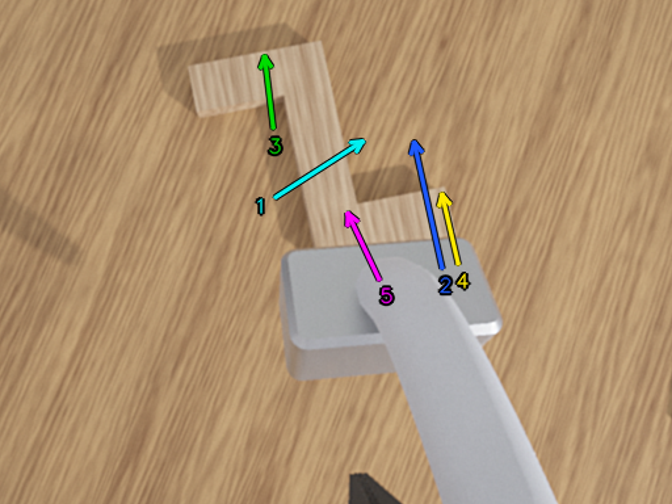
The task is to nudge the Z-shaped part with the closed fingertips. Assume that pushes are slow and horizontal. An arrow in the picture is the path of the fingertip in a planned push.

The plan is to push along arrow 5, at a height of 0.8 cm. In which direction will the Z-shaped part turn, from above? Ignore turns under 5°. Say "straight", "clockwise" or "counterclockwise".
straight
